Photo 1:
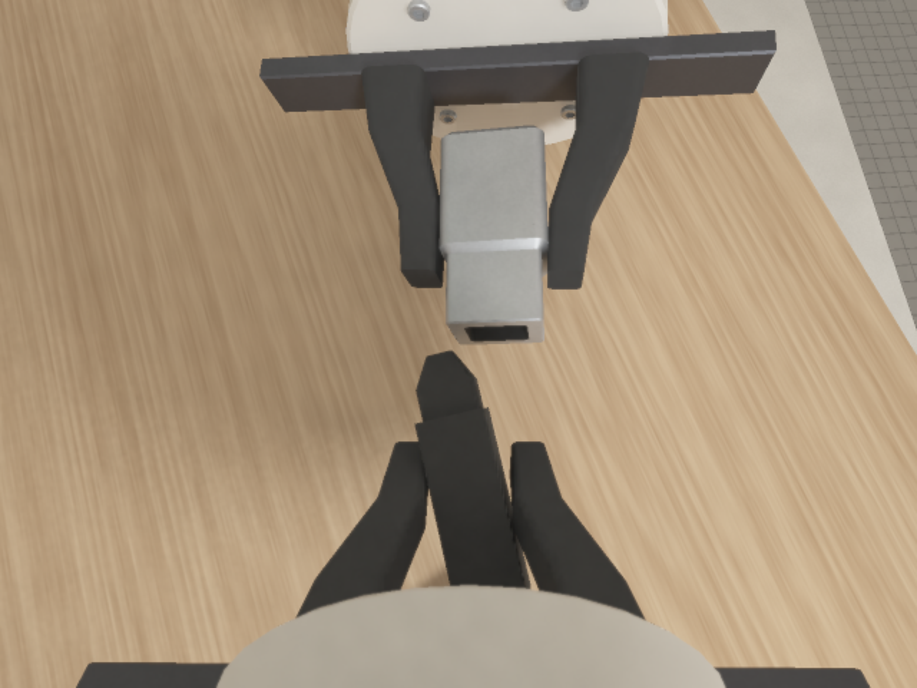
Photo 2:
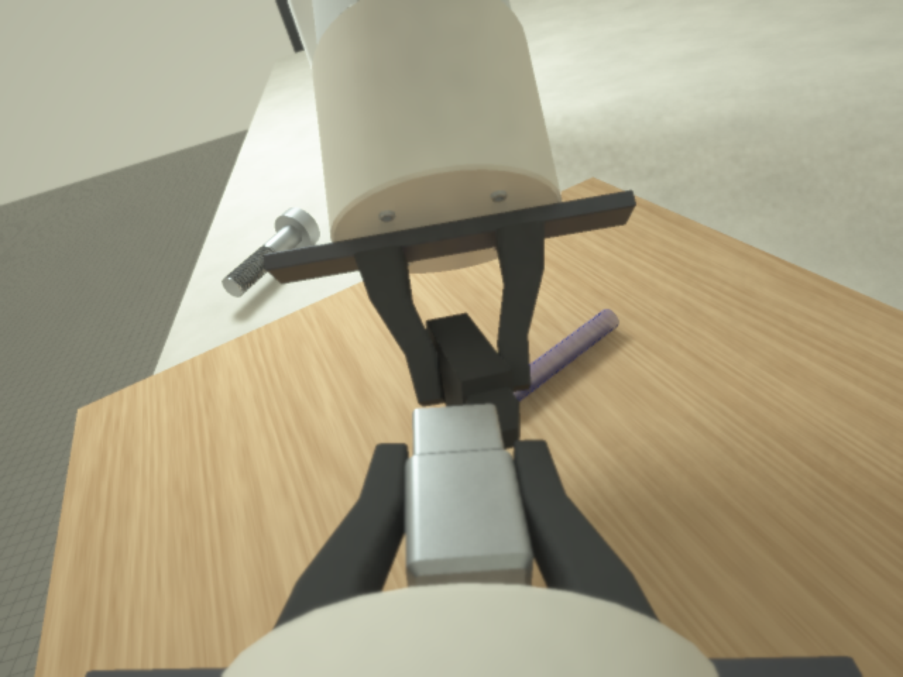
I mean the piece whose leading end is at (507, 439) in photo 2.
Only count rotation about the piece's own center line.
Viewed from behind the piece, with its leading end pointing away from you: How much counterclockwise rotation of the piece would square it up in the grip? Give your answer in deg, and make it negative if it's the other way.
-5
